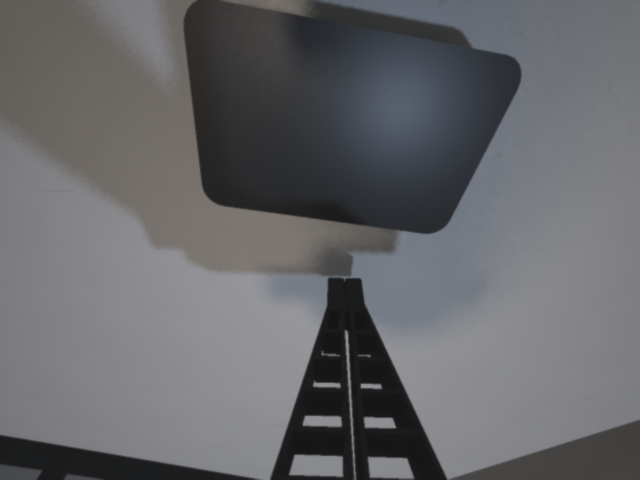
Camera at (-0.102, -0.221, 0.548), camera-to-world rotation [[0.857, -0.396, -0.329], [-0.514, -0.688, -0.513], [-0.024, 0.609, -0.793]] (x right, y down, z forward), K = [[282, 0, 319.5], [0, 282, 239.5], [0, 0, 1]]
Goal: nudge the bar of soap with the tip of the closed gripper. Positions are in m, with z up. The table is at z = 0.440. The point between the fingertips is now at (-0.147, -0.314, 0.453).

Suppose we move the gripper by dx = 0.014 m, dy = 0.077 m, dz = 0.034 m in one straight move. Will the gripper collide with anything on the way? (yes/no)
no

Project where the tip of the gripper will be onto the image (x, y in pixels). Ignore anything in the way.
(248, 177)
